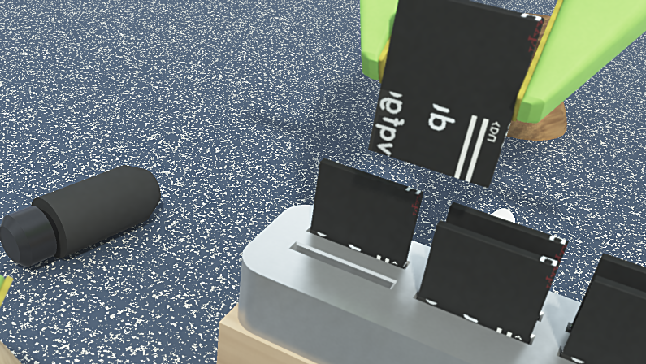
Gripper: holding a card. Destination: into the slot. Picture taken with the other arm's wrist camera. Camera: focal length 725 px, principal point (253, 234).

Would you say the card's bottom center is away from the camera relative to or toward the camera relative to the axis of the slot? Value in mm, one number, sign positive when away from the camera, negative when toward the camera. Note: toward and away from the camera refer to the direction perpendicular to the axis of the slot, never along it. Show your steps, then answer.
Bottom at (427, 166), slot at (341, 264)
Gap along the axis ≈ 31.4 mm
Pushed straight in, it lands at (397, 291)
Its miss has a component of 15.4 px toward the camera
Scale that way ≈ 2.72 px/mm
Offset = 15.4 / 2.72 = 5.7 mm
So: -5.7
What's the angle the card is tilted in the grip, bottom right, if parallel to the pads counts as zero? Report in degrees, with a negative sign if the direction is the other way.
0
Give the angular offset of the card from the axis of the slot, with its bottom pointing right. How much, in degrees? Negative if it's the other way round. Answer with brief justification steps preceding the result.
Bottom at (427, 166)
30 mm back along its center line: (467, 14)
If it were straight, that would be at (465, 12)
The difference has a component of 2.6 px right
At about 6.08 px/mm, that's 2.6 / 6.08 = 0.4 mm
Its tail end leans asin(0.4 / 30) = 1° that way, so its bottom points left
So: -1
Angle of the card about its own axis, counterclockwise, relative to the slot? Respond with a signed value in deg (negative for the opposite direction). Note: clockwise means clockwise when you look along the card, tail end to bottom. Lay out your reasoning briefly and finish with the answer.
Across its bottom, its midline runs from (369, 148) to (489, 186)
Matched to the slot, that would run from (370, 146) to (488, 187)
So it's rolled about 3° counterclockwise
So: 3
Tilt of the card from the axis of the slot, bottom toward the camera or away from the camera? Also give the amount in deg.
1 deg away
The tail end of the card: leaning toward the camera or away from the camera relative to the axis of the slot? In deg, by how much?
1 deg toward
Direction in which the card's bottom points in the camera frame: [-0.08, 0.80, 0.60]
